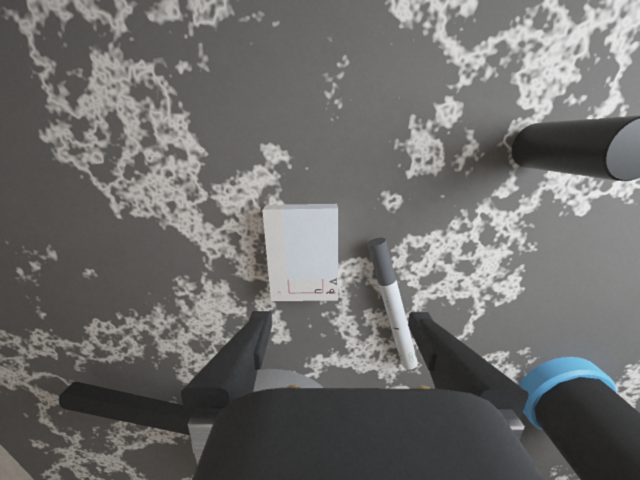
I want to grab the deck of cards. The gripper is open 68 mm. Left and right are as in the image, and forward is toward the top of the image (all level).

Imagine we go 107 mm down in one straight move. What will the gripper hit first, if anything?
The deck of cards
